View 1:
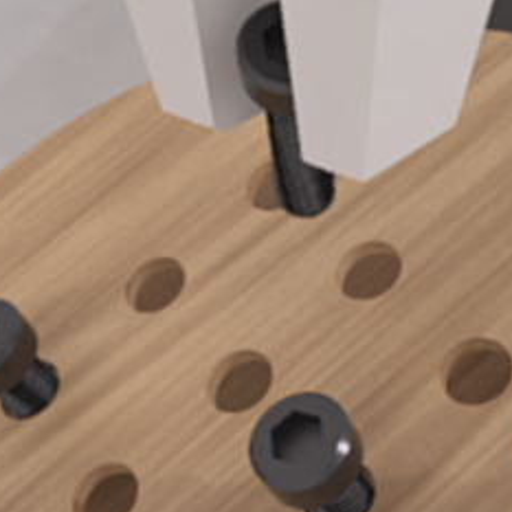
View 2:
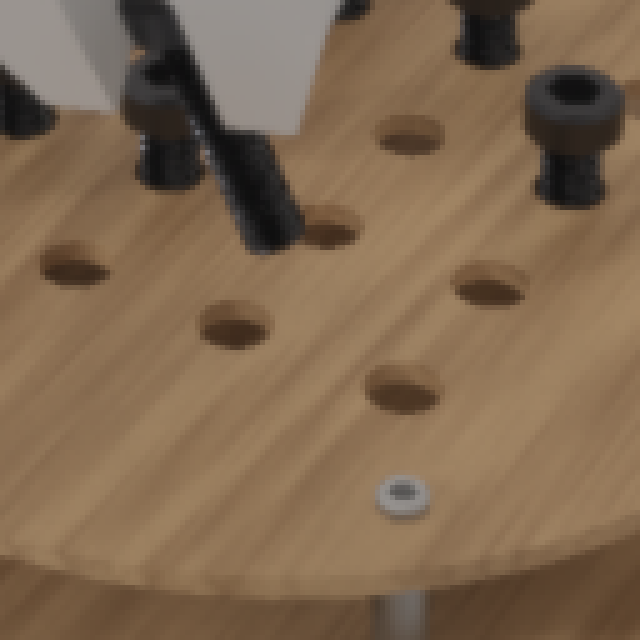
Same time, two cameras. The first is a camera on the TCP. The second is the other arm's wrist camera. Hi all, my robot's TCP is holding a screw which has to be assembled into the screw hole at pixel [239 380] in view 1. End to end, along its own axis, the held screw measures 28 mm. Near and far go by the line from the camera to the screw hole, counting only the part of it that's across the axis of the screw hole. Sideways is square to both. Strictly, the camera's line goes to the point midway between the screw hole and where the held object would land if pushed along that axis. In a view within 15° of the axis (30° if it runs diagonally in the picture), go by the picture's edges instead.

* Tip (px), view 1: (305, 192)
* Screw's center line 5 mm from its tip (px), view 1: (303, 169)
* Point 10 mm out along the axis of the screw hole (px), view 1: (200, 329)
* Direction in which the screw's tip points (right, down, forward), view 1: [0.05, 0.49, 0.87]
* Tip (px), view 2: (276, 237)
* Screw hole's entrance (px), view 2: (325, 225)
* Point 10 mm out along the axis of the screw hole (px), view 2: (326, 138)
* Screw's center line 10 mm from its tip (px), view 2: (236, 145)
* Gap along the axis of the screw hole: 1.1 cm
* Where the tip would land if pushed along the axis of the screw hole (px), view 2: (276, 334)
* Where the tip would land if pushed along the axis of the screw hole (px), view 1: (340, 253)

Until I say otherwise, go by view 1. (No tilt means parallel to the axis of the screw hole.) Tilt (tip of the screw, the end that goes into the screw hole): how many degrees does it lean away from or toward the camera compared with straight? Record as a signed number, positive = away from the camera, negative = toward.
18°

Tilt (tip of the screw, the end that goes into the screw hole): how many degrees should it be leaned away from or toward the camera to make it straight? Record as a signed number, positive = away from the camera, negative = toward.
-18°

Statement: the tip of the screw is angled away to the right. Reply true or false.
false

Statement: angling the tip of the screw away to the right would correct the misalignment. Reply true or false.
true

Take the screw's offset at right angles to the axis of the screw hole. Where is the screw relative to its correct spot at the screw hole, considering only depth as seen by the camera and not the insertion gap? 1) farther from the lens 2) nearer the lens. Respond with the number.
1
